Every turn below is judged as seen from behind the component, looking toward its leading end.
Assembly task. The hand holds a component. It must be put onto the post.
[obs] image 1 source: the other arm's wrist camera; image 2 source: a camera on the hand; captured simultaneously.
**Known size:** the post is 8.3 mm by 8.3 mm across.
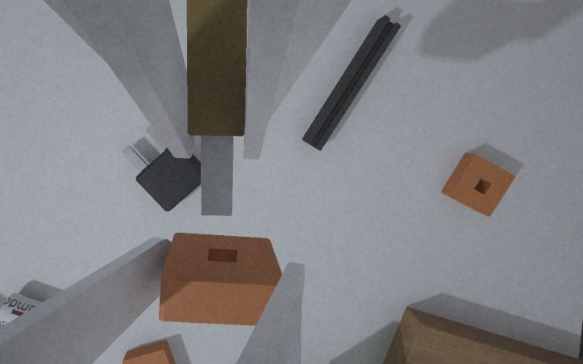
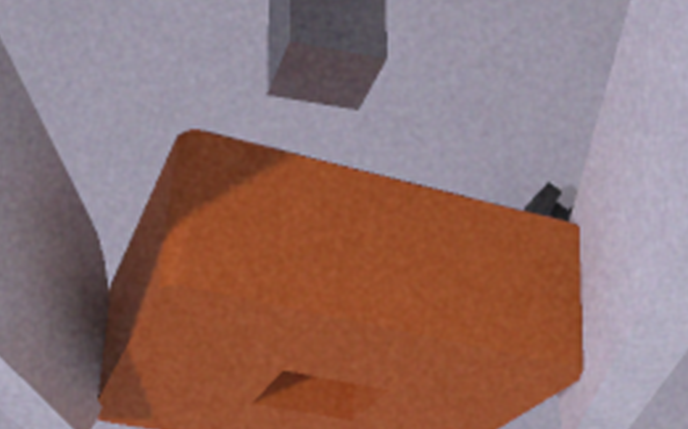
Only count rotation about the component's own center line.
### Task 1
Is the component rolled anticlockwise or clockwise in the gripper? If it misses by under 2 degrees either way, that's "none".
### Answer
Clockwise
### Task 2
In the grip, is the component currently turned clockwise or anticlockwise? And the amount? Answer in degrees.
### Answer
22.0 degrees clockwise
